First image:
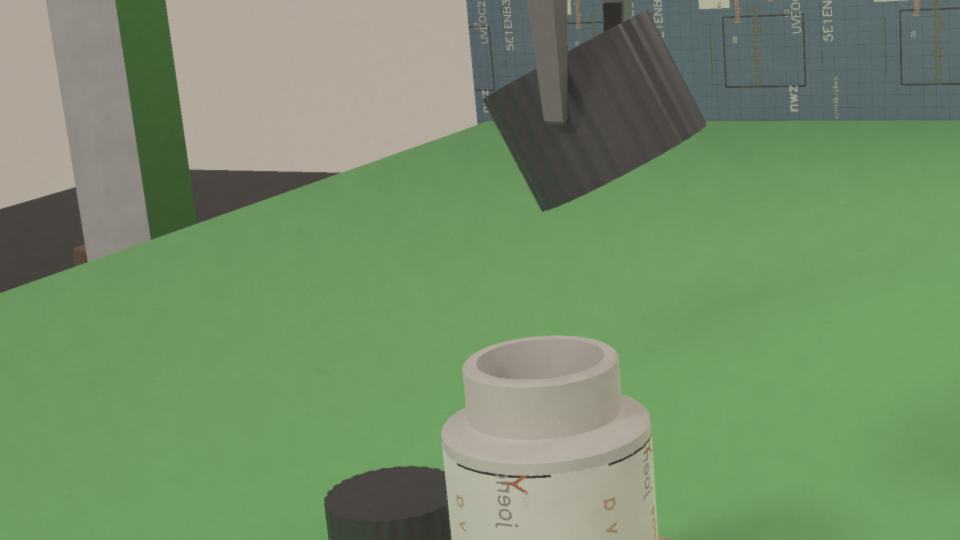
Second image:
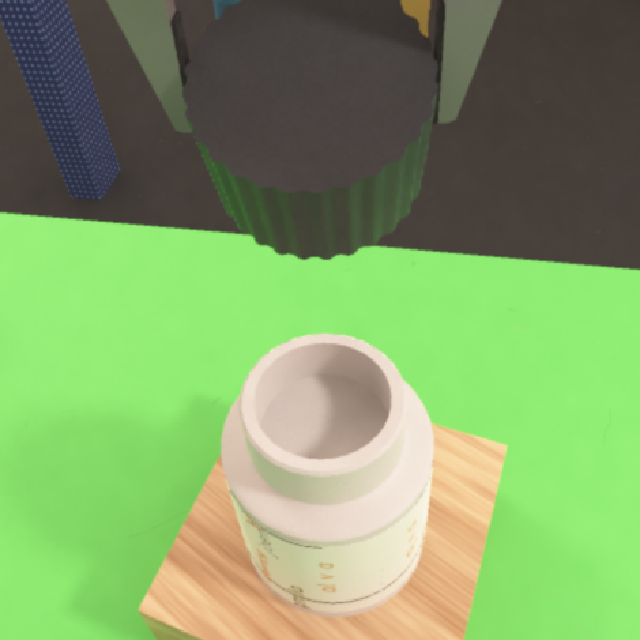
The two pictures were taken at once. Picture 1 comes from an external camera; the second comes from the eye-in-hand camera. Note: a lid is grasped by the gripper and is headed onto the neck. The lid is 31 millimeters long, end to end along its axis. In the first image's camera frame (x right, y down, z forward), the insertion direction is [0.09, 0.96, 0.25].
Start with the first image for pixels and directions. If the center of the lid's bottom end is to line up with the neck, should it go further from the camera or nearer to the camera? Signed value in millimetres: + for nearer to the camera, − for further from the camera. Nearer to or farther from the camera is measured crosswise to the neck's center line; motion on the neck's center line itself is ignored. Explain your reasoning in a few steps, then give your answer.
The first image: leading end at (623, 168), neck at (539, 358)
The second image: leading end at (318, 163), neck at (322, 397)
Let g be the gap along the axis, d the offset away from the first image's camera, and s the offset to the right in the first image
s ≈ 24.2 mm
In the first image it looks 44.2 mm out along the axis: 0.95 g + 0.31 d - 0.01 s = 44.2
In the second image it looks 4.0 mm across the axis (right is positive): -0.98 d - 0.21 s = 4.0
Solving: g = 49.8 mm, d = -9.3 mm
Answer: -9.3
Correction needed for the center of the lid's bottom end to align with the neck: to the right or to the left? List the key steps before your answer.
Leading end at (623, 168), neck at (539, 358)
Gap along the axis ≈ 49.7 mm
Pushed straight on, it lands at (636, 363)
Its miss has a component of 95.8 px to the right
Scale that way ≈ 3.95 px/mm
Offset = 95.8 / 3.95 = 24.3 mm
Answer: Left
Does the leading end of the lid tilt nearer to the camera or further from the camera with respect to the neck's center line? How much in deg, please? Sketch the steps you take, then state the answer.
If it were straight, the lid would be seen about 79° from end-on
It's seen about 86° from end-on
Its rear end leans 86 - 79 = 7° further from the camera, so its leading end points nearer to the camera
Answer: Nearer, 7°
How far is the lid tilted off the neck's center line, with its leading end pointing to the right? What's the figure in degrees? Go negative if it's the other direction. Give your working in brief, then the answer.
Leading end at (623, 168)
20 mm back along its center line: (584, 94)
If it were straight, that would be at (617, 85)
The difference has a component of 33.3 px to the left
At about 4.19 px/mm, that's 33.3 / 4.19 = 7.9 mm
Its rear end leans asin(7.9 / 20) = 23° that way, so its leading end points to the right
Answer: 23
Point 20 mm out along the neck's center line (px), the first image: (533, 283)
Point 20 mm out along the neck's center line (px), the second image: (317, 344)
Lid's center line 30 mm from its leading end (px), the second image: (308, 80)
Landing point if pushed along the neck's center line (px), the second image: (329, 314)
